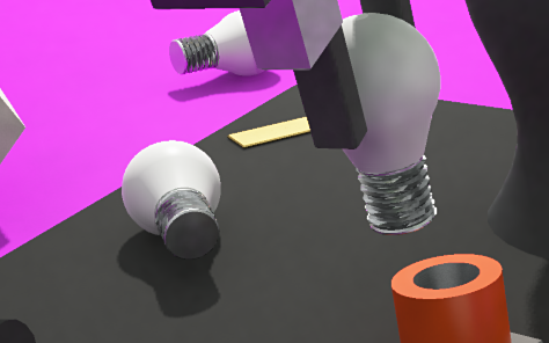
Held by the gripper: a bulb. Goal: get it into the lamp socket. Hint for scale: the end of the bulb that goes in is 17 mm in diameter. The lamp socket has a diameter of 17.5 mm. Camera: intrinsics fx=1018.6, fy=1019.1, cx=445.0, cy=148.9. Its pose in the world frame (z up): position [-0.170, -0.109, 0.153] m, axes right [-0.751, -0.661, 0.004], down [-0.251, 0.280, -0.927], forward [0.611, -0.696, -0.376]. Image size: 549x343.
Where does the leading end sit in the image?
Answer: (403, 219)
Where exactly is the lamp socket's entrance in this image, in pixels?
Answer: (446, 275)
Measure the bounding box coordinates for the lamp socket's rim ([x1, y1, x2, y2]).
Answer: [412, 262, 480, 289]
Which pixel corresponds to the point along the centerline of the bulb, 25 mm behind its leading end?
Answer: (382, 126)
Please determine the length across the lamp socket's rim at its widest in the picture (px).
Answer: 68
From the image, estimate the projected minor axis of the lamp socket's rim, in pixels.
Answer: 25
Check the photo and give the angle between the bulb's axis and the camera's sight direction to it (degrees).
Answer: 63
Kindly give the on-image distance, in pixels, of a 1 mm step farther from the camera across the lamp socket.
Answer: 1.5
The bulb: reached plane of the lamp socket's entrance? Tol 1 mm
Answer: no
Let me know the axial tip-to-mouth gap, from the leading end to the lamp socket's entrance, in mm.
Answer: 19.2
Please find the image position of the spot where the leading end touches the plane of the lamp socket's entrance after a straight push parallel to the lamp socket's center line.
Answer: (414, 292)
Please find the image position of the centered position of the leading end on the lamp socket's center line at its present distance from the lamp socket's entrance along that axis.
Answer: (436, 204)
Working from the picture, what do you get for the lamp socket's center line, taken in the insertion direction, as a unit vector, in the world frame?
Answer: [-0.19, 0.00, -0.98]
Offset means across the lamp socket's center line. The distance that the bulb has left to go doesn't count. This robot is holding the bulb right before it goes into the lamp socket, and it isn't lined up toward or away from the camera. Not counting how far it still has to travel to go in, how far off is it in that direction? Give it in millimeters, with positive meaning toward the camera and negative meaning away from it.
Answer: +7.7 mm
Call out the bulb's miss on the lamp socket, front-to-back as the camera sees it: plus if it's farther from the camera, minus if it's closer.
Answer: -7.7 mm
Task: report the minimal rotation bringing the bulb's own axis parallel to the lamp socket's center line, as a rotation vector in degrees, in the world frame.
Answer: [8, 4, -1]
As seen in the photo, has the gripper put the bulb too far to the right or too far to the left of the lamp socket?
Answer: It has put it too far to the left.
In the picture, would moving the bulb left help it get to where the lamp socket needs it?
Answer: No
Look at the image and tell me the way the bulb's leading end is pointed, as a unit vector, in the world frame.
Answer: [-0.12, -0.14, -0.98]
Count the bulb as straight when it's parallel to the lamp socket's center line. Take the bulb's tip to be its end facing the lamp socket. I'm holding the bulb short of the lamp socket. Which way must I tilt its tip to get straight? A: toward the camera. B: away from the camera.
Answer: A
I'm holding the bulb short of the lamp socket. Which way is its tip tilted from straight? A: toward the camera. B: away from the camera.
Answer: B
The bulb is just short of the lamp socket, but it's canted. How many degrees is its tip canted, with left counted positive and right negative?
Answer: -3°
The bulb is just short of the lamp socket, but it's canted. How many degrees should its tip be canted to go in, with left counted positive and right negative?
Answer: +3°
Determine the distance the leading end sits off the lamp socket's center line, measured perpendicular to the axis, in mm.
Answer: 11.6
